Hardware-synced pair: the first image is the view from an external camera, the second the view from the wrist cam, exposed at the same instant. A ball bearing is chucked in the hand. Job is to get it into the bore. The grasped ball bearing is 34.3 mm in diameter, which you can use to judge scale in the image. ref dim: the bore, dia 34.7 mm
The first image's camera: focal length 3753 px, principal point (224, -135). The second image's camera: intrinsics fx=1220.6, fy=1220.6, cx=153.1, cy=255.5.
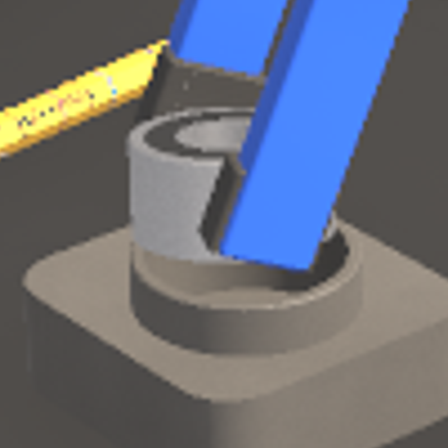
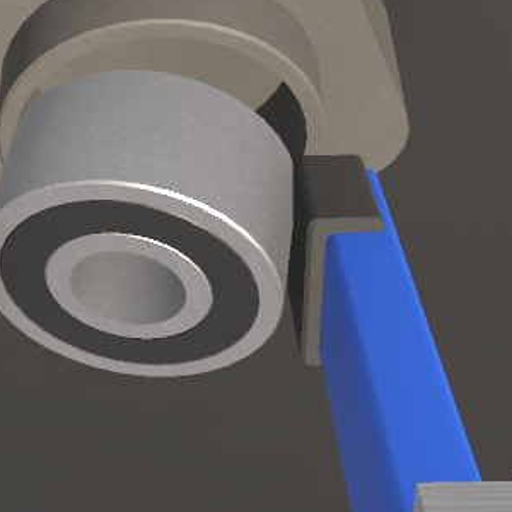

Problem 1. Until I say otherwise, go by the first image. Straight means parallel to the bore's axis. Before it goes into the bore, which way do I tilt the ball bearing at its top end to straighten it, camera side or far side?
Camera side
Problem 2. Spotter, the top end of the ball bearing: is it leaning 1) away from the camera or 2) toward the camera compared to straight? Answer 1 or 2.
1
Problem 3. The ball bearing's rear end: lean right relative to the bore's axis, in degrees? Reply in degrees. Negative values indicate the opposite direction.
-1
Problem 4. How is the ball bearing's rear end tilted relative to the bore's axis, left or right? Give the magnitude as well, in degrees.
left, 1°
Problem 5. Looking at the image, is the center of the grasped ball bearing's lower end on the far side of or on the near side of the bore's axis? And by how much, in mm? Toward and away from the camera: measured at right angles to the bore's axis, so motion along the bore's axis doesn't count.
far side, 0.7 mm
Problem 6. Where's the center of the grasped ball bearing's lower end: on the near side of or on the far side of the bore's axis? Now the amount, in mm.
far side, 0.7 mm
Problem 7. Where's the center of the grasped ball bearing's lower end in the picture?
(233, 230)
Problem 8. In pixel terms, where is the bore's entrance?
(245, 251)
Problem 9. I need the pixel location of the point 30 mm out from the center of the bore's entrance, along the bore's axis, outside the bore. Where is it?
(242, 90)
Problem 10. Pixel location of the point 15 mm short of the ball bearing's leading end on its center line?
(230, 144)
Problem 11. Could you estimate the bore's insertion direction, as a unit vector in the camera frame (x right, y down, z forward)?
[0.02, 0.92, 0.38]
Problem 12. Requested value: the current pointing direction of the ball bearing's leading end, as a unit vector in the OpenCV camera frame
[0.03, 0.98, 0.21]
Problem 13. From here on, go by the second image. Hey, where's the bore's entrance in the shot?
(161, 146)
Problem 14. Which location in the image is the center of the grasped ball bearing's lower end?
(152, 178)
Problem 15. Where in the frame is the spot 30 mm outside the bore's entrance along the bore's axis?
(166, 358)
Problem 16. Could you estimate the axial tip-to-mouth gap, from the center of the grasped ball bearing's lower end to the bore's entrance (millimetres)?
3.6 mm
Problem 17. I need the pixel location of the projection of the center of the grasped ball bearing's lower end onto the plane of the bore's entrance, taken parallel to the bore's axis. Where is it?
(151, 156)
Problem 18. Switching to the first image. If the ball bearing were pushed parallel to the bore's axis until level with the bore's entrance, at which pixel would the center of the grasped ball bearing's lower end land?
(233, 249)
